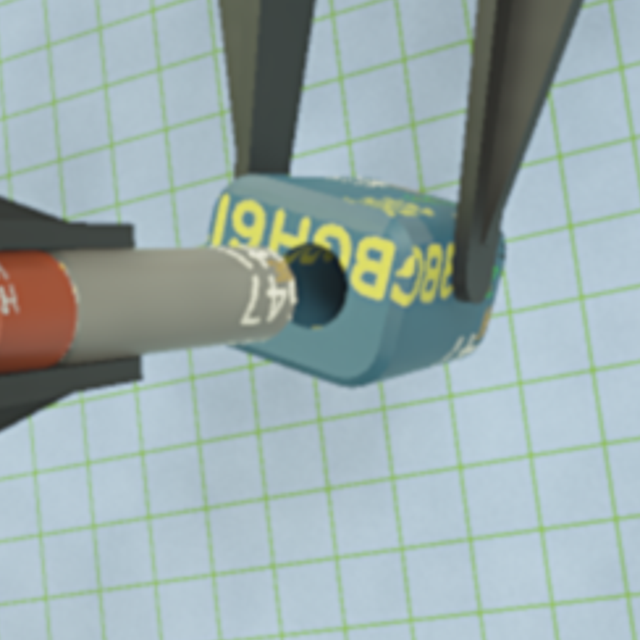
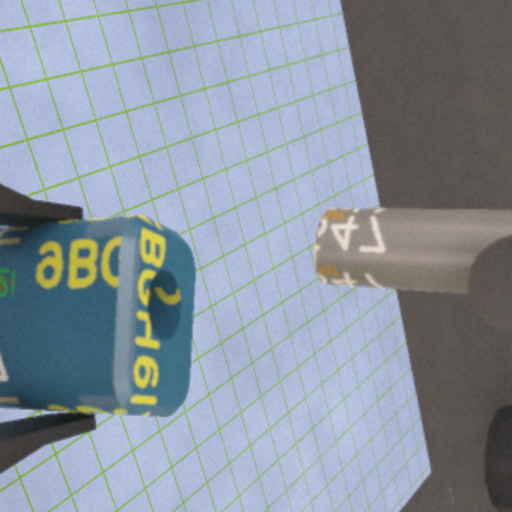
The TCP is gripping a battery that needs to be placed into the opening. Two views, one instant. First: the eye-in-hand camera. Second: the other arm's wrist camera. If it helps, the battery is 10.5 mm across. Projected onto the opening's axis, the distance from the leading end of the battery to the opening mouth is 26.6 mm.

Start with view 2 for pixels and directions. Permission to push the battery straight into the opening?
No. Swing the battery's rear end 5° up in the image, pivoting on its tip. Move the battery 7.6 mm down in the image and 1.4 mm farther from the camera. Then slide it straight in.
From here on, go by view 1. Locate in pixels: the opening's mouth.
[310, 285]
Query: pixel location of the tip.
[257, 293]
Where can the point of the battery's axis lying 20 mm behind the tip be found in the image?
[139, 301]
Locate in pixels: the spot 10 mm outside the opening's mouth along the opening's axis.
[272, 290]
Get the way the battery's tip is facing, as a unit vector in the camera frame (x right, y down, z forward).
[0.57, -0.12, 0.81]
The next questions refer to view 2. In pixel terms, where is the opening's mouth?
[164, 305]
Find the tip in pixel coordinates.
[325, 246]
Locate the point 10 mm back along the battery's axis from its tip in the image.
[398, 249]
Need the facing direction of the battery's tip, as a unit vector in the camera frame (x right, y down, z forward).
[-0.87, -0.13, 0.47]
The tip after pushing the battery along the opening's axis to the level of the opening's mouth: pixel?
[158, 256]
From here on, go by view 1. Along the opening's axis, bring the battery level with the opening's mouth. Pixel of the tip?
[363, 280]
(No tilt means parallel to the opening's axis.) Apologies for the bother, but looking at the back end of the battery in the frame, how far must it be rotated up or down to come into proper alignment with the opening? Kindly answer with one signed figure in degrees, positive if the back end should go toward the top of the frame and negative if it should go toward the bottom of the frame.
-2°
